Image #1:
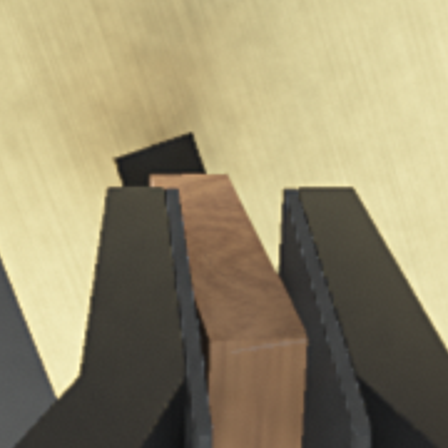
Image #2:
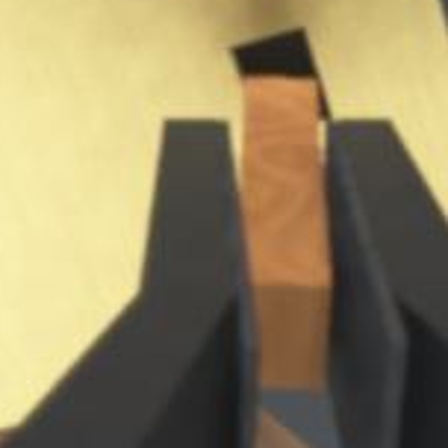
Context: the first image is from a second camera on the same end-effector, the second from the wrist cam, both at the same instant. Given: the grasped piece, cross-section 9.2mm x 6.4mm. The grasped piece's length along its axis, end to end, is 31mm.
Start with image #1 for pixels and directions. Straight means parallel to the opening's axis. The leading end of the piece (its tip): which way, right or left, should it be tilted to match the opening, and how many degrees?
Right, 1.9°
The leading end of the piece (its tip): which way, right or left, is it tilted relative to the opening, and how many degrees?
Left, 1.9°
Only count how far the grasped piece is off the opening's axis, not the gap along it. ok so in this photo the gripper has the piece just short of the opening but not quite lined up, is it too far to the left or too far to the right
too far to the right
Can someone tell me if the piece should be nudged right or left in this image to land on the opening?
It should be nudged left.
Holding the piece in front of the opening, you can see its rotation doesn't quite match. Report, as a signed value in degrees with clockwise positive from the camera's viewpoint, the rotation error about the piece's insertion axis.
+19.1 degrees
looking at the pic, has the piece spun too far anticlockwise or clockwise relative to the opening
clockwise
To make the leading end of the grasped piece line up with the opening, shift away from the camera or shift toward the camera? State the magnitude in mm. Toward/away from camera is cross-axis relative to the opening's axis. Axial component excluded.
0 mm
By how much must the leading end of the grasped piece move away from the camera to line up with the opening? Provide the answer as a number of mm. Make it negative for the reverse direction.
0
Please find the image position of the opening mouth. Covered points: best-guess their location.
(170, 196)
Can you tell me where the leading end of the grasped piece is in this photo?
(188, 226)
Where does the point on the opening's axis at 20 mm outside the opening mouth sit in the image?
(197, 291)
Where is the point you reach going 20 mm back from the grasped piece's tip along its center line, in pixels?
(228, 330)
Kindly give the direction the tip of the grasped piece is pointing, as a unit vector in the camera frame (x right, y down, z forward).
[-0.08, -0.33, 0.94]
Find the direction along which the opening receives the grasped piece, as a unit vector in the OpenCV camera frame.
[-0.05, -0.34, 0.94]
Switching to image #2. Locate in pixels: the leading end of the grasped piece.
(277, 123)
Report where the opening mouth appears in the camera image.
(281, 83)
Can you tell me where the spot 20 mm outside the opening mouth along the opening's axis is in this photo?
(292, 194)
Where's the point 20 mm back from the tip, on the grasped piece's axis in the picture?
(279, 250)
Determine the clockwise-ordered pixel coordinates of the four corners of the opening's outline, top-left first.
(228, 47), (304, 25), (333, 117), (259, 138)
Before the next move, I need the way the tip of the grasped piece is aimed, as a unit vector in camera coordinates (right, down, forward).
[0.08, -0.47, 0.88]
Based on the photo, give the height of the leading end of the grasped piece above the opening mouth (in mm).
8
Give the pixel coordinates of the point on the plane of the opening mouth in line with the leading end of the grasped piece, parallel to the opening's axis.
(274, 85)
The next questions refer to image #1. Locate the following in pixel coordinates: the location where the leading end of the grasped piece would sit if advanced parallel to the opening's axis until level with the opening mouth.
(178, 193)
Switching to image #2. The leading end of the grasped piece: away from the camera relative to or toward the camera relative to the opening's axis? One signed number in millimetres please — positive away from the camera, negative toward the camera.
0
